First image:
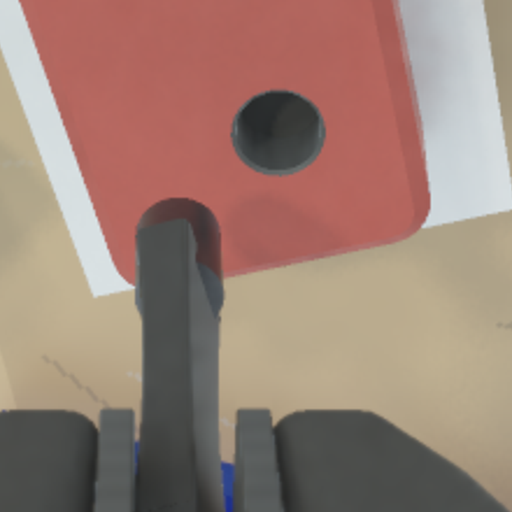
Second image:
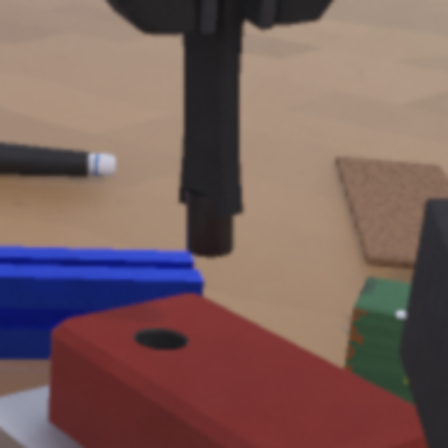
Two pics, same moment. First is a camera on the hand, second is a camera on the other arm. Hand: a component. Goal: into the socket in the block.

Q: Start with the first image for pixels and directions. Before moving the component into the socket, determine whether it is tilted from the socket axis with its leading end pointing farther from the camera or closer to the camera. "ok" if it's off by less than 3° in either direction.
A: ok
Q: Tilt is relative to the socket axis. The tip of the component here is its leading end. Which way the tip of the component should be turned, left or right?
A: It should be turned to the right.
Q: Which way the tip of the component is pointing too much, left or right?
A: It points too much to the left.
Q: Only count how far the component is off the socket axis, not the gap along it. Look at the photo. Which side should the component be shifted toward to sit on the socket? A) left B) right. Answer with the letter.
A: B
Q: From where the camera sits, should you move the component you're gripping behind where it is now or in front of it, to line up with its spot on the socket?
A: In front
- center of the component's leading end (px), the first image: [178, 232]
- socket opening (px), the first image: [278, 133]
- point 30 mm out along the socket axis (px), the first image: [270, 302]
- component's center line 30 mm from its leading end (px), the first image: [182, 440]
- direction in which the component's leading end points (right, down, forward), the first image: [0.00, -0.68, 0.74]
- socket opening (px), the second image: [161, 338]
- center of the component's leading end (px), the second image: [209, 250]
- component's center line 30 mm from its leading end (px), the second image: [211, 69]
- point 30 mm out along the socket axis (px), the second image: [176, 163]
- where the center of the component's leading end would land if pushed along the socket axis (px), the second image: [201, 327]
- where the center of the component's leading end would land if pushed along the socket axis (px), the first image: [187, 160]
